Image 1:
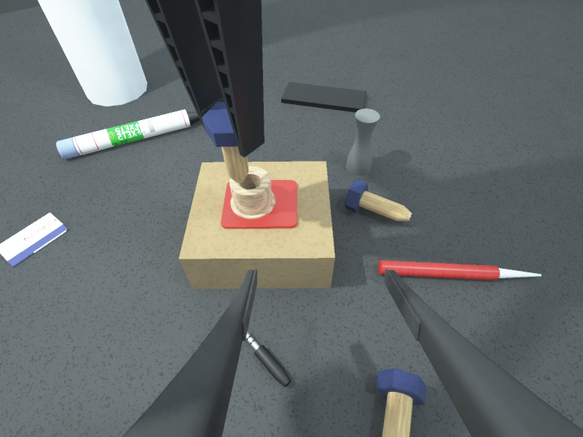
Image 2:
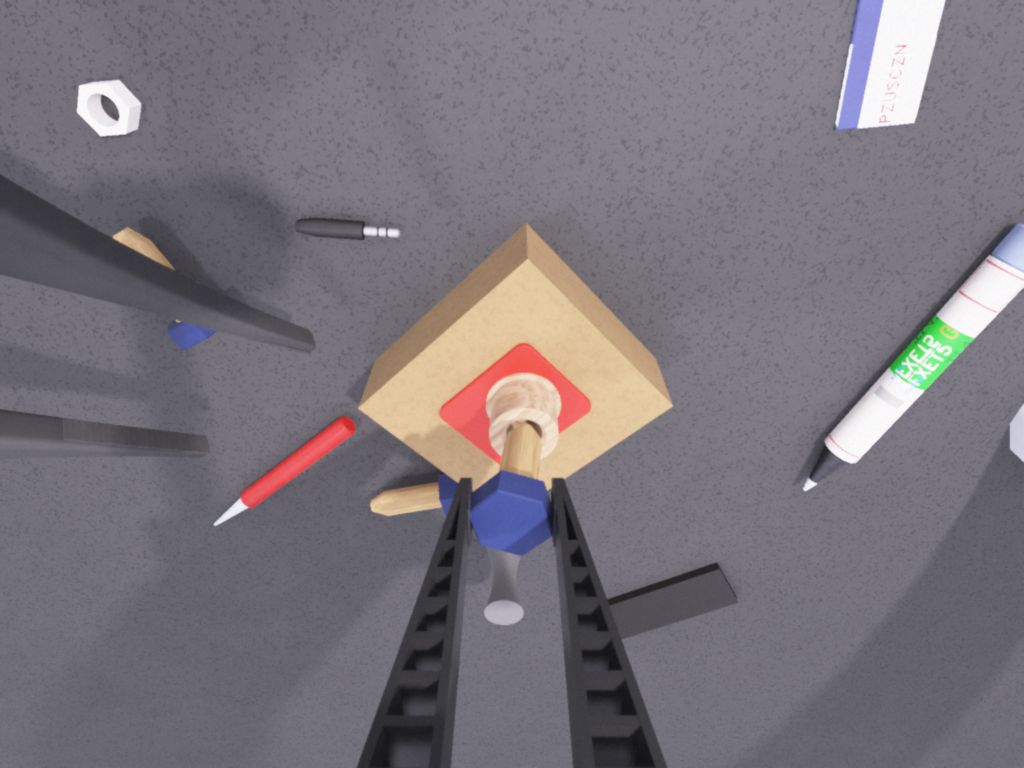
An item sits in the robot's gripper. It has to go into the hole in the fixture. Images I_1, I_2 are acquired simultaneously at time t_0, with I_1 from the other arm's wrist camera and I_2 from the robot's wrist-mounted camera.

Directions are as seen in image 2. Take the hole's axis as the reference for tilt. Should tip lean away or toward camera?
toward
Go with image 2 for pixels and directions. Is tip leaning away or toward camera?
away
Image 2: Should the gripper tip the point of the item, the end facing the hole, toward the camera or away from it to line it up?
Toward the camera
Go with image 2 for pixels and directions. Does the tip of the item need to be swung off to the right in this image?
No.
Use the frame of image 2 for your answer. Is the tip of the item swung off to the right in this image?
Yes.
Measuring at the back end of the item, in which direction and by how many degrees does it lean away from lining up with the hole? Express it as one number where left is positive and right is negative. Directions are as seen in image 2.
+6°
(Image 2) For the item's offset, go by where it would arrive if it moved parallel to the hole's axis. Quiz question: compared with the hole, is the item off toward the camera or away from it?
Toward it
